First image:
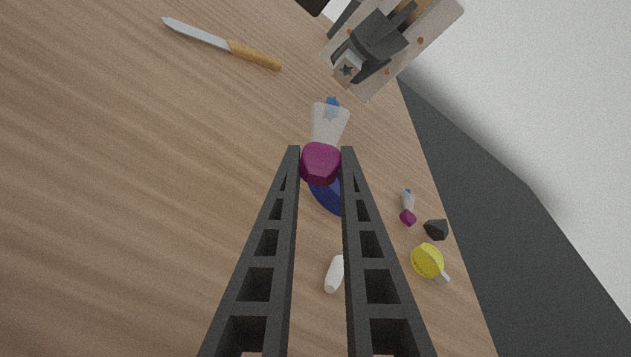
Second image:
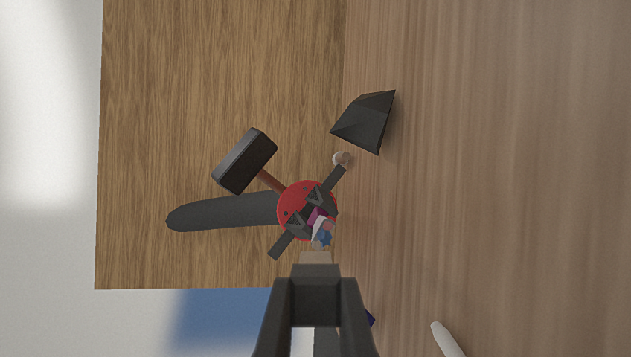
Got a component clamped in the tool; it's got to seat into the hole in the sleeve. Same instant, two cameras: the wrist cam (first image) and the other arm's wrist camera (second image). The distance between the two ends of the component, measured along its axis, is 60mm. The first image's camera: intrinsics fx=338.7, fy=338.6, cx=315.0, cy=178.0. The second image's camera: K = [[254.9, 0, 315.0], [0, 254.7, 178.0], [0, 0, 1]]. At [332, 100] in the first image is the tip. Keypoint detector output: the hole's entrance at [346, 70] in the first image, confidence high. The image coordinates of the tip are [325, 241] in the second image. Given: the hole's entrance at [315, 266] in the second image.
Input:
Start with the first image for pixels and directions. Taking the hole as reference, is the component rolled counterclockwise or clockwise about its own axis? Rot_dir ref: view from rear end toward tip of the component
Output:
counterclockwise
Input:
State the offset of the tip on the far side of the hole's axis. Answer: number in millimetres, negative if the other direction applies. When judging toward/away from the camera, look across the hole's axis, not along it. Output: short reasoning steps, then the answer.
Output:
The first image: tip at [332, 100], hole at [346, 70]
The second image: tip at [325, 241], hole at [315, 266]
Let g be the gap along the axis, d the offset away from the first image's camera, and s the offset to the right in the first image
s ≈ -2.1 mm
In the first image it looks 14.6 mm out along the axis: 0.39 g + 0.92 d + 0.01 s = 14.6
In the second image it looks 10.7 mm out along the axis: 0.39 g - 0.4 d - 0.83 s = 10.7
Solving: g = 27.4 mm, d = 4.3 mm
Answer: 4.3
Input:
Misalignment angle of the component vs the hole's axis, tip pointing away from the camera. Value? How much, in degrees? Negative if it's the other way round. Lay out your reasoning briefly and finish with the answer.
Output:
Tip at [332, 100]
50 mm back along its center line: [320, 162]
If it were straight, that would be at [312, 166]
The difference has a component of 6.1 px towards the camera
At about 2.2 px/mm, that's 6.1 / 2.2 = 2.8 mm
Its rear end leans asin(2.8 / 50) = 3° that way, so its tip points away from the camera
Answer: 3
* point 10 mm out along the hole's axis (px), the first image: [343, 78]
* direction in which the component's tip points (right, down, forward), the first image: [0.13, -0.61, 0.78]
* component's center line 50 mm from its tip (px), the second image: [317, 218]
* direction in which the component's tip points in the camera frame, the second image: [0.07, 0.05, -1.00]
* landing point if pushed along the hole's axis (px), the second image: [329, 266]
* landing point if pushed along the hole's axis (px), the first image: [340, 76]
